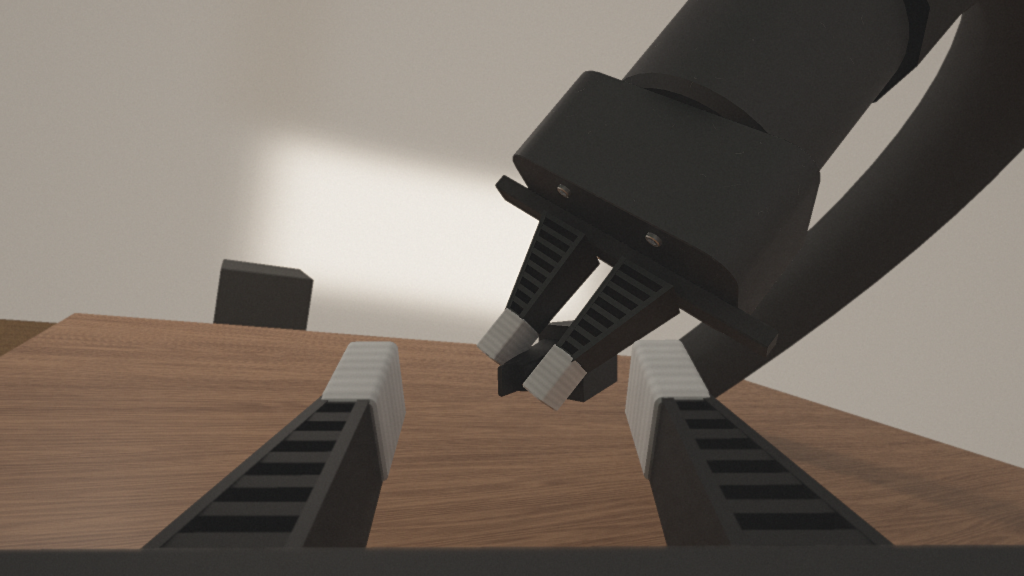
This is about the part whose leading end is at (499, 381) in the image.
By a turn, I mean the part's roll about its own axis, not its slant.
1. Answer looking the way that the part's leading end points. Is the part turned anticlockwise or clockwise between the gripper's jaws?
Clockwise
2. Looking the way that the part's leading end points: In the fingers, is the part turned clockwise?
Yes
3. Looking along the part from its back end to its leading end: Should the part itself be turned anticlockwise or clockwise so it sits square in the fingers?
Anticlockwise
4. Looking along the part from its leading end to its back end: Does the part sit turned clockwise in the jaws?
No
